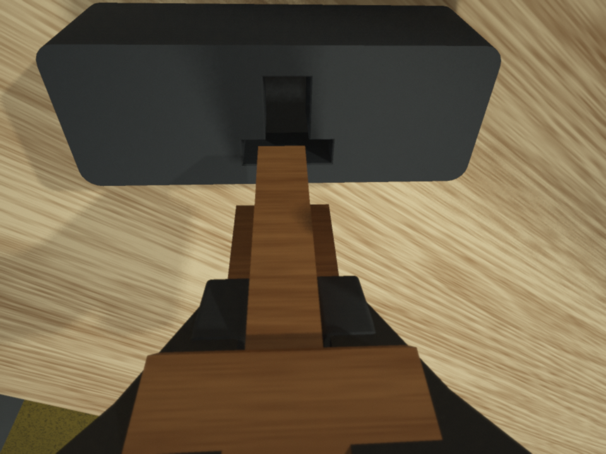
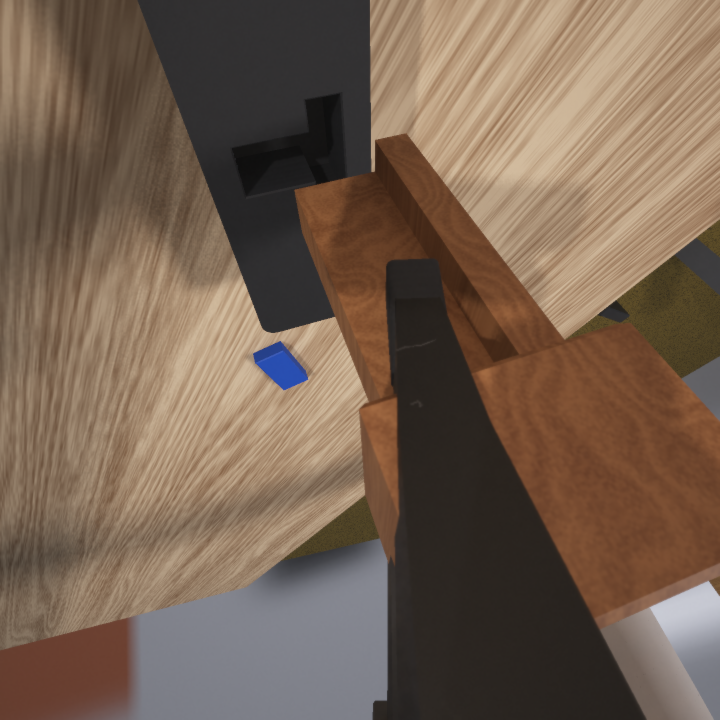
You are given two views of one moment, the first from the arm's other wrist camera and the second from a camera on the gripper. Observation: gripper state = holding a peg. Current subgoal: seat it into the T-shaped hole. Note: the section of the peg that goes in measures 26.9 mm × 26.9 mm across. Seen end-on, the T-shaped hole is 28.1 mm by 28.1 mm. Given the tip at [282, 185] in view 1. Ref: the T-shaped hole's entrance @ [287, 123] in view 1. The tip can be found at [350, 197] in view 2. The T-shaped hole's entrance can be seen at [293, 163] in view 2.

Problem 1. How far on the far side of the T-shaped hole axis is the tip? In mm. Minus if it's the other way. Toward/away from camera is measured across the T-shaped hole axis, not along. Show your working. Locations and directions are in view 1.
View 1: tip at [282, 185], T-shaped hole at [287, 123]
View 2: tip at [350, 197], T-shaped hole at [293, 163]
Let g be the gap along the axis, d the offset away from view 1's camera, and s the offset to the right in view 1
s ≈ -2.0 mm
In view 1 it looks 16.8 mm out along the axis: 0.47 g + 0.88 d + 0.01 s = 16.8
In view 2 it looks 9.7 mm across the axis (right is positive): 0.98 d + 0.2 s = 9.7
Solving: g = 16.5 mm, d = 10.3 mm
Answer: +10.3
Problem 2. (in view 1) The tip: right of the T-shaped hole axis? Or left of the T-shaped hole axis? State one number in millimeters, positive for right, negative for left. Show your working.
Tip at [282, 185], T-shaped hole at [287, 123]
Gap along the axis ≈ 16.5 mm
Pushed straight in, it lands at [281, 154]
Its miss has a component of 6.5 px left
Scale that way ≈ 3.3 px/mm
Offset = 6.5 / 3.3 = 2.0 mm
Answer: -2.0
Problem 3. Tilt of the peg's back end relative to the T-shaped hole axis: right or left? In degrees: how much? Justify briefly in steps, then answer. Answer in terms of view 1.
Tip at [282, 185]
50 mm back along its center line: [284, 337]
If it were straight, that would be at [285, 336]
The difference has a component of 1.6 px left
At about 5.14 px/mm, that's 1.6 / 5.14 = 0.3 mm
Its back end leans asin(0.3 / 50) = 0° that way
Answer: 0°
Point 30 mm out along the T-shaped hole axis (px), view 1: [289, 183]
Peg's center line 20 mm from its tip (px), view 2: [377, 249]
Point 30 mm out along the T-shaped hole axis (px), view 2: [323, 235]
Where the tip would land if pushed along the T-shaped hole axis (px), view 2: [331, 161]
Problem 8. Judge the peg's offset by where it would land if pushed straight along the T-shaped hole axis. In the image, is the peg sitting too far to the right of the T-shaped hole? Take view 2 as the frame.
Yes
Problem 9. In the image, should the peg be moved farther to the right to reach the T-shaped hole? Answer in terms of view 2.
No
